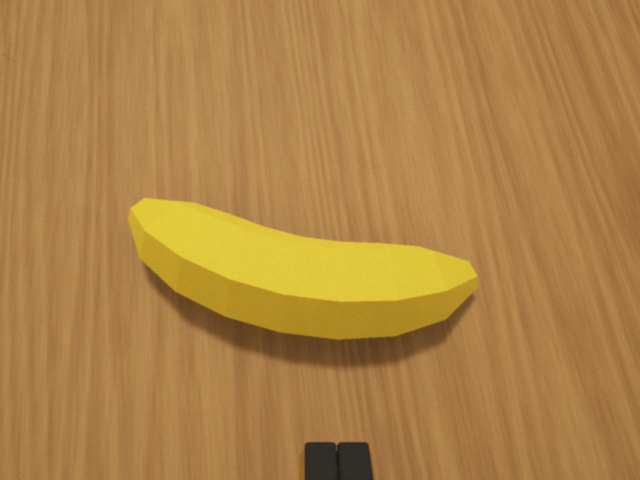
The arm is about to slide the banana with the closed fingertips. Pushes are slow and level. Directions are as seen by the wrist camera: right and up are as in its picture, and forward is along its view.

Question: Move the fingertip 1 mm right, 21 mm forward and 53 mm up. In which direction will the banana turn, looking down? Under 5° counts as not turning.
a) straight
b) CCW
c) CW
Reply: b

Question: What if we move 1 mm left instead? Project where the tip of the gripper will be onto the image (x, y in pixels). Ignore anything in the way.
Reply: [333, 468]
